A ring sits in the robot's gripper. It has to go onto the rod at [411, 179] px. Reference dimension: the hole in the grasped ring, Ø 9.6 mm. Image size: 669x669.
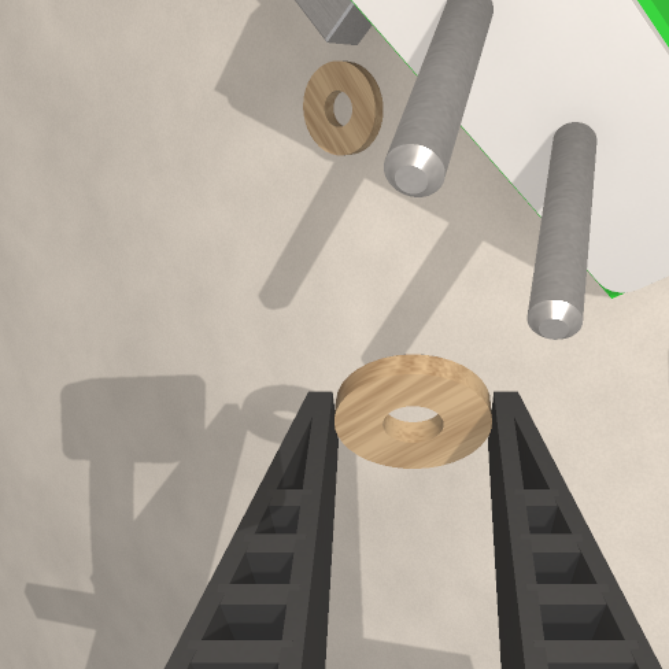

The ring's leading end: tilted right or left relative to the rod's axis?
left
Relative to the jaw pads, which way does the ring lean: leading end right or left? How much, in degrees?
0.0°
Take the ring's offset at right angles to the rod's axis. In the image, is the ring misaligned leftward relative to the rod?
No
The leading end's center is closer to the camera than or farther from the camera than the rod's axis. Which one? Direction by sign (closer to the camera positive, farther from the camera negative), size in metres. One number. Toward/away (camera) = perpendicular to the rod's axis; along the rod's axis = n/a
-0.035
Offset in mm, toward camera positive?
-35 mm
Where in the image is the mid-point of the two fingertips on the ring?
[413, 417]
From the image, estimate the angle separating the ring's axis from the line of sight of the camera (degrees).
52.0
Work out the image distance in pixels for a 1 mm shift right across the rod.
7.4
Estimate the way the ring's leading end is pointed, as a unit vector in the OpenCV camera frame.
[0.00, -0.74, 0.67]
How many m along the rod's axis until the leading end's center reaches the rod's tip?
0.010 m
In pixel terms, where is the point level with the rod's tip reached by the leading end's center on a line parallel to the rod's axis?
[424, 360]
